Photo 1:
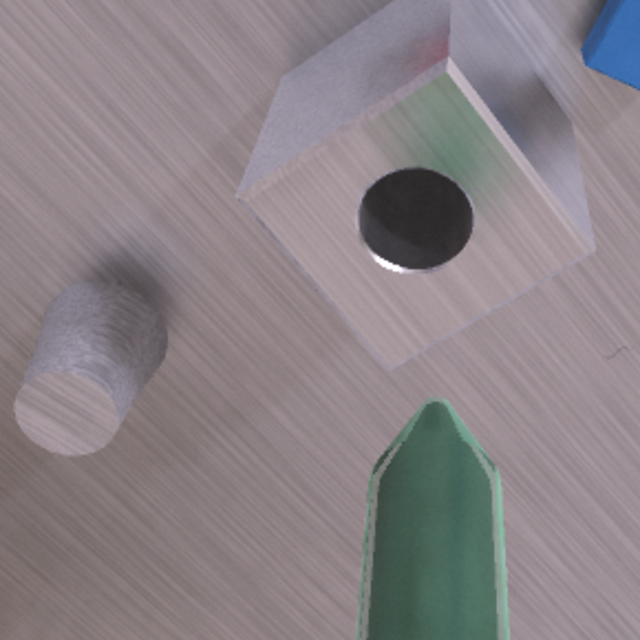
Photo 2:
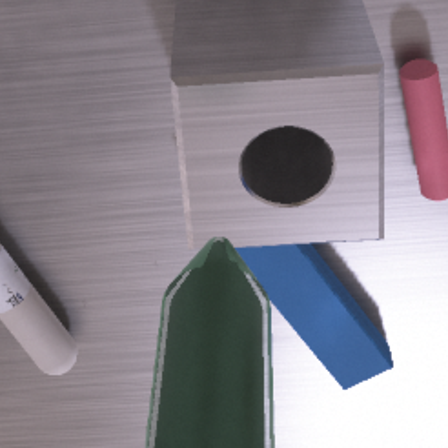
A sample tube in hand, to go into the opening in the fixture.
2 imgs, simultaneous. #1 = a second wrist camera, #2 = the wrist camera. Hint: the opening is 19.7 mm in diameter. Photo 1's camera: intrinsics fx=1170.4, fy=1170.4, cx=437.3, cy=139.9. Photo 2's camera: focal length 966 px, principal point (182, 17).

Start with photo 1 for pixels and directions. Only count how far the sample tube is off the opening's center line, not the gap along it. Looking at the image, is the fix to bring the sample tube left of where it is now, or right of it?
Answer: The fix is to bring it left.
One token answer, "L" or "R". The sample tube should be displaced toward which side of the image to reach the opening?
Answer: L
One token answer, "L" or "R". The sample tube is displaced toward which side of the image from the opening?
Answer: R
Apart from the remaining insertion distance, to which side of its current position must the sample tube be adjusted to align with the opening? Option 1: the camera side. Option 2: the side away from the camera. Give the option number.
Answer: 1
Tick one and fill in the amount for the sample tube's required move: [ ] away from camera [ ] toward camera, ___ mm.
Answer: Toward camera, 14.4 mm
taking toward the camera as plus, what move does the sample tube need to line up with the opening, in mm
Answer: +14.4 mm
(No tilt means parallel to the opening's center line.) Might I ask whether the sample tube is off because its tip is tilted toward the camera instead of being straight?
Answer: Yes
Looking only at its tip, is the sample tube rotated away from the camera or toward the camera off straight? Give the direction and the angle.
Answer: Toward the camera, 2°
